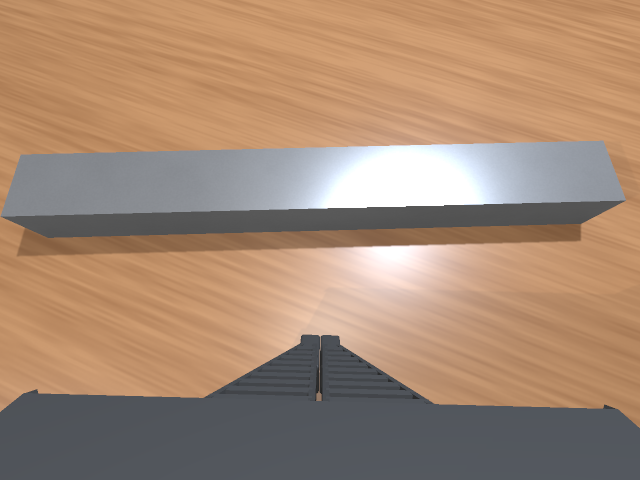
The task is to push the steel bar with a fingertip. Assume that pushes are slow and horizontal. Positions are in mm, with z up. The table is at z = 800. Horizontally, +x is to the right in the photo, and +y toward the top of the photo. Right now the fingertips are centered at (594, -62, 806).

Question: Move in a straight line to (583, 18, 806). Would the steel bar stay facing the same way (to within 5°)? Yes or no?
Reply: No

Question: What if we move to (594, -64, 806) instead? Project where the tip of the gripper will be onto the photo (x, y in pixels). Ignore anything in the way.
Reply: (320, 353)

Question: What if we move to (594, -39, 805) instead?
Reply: (320, 288)

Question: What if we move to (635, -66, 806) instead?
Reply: (426, 360)
